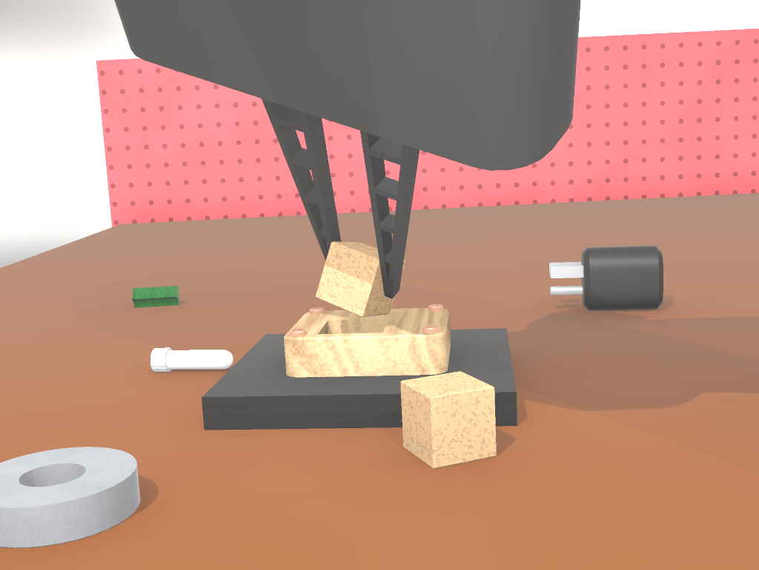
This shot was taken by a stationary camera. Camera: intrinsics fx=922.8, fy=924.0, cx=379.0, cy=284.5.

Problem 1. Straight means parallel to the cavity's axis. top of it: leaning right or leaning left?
right
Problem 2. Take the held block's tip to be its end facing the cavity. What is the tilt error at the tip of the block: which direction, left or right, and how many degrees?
Left, 19°
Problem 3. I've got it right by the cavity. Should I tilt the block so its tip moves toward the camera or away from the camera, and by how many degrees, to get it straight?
Tip toward the camera, 2°
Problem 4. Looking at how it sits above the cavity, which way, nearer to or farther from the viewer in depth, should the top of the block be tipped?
Away from the viewer
